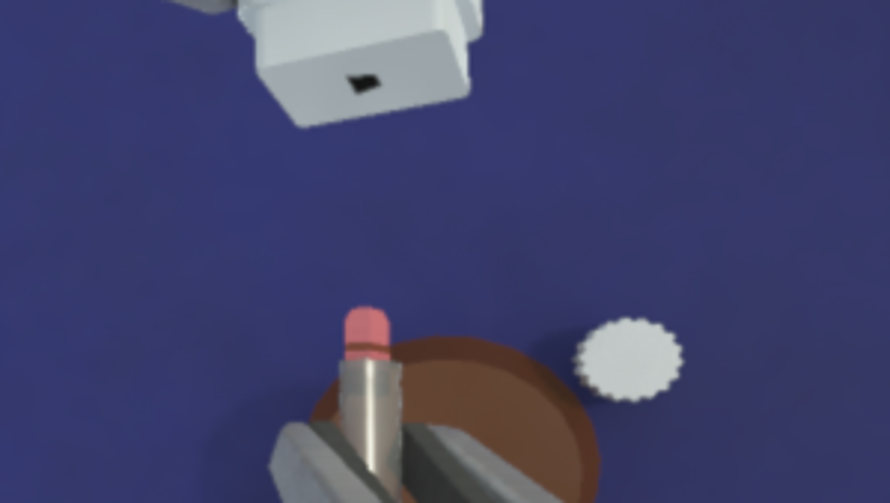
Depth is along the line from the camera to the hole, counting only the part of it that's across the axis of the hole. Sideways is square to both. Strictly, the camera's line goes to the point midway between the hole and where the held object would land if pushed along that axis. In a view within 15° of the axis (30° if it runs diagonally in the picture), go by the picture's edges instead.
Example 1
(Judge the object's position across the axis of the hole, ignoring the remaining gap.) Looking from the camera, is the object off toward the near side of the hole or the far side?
Near side
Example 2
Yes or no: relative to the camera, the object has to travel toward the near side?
No
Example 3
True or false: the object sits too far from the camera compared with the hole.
False
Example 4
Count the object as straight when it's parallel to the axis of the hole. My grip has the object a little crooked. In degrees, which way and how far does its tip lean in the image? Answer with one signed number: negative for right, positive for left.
-2°
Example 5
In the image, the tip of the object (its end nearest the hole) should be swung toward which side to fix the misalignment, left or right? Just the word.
left
